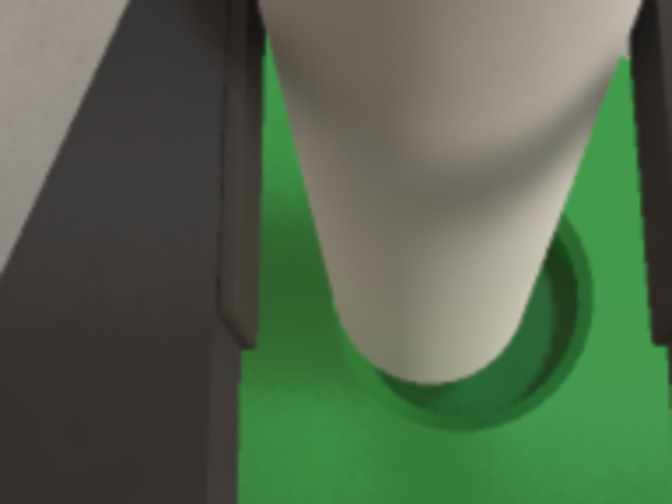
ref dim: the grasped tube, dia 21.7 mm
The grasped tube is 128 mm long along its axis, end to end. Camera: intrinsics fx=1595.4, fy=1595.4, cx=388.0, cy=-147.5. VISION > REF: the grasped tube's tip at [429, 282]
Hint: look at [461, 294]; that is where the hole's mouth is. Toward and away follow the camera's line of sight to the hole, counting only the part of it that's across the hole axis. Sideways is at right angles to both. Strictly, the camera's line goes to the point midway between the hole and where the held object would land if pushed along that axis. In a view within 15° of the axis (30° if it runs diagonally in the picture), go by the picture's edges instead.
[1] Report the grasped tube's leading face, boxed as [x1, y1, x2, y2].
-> [333, 187, 525, 383]
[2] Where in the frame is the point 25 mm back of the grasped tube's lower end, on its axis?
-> [432, 236]
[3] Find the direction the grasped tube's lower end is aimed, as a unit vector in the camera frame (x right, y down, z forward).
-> [0.01, 0.43, 0.90]
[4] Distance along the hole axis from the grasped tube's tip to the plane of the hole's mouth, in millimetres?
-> 11.0 mm
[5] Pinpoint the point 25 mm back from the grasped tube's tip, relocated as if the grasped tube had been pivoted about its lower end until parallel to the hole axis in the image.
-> [394, 221]
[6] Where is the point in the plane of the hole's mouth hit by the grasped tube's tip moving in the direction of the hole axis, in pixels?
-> [442, 305]
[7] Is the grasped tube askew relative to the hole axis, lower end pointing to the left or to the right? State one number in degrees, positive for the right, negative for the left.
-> -6
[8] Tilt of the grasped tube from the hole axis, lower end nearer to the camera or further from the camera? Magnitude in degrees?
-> 7 deg further
